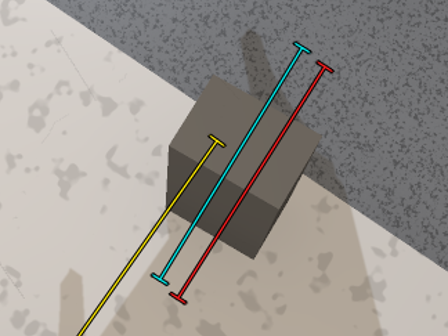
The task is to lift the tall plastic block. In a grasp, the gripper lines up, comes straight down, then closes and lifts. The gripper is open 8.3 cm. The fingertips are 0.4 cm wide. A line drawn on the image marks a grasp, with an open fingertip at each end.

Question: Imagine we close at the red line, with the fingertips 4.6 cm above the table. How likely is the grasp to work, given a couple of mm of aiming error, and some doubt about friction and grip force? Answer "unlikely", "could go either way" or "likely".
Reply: likely
